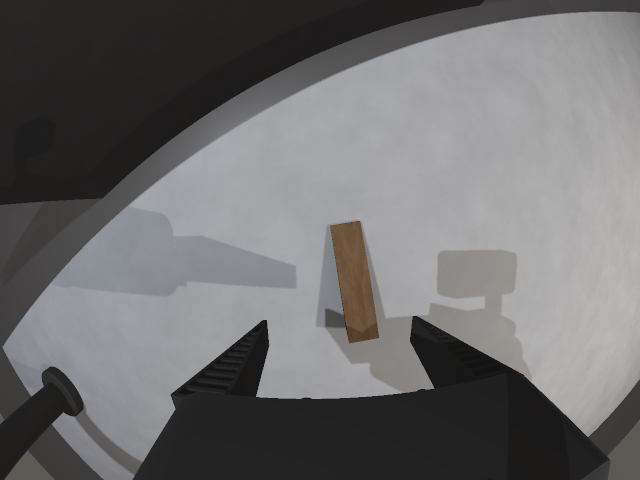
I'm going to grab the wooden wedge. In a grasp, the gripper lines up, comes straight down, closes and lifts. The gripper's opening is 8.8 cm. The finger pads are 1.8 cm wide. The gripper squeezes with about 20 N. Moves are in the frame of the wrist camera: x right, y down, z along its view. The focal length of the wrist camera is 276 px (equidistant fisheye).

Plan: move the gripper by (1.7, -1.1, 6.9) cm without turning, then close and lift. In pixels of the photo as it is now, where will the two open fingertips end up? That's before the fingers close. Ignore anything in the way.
(303, 294) and (405, 291)

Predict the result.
It's held firmly, and lifts cleanly.
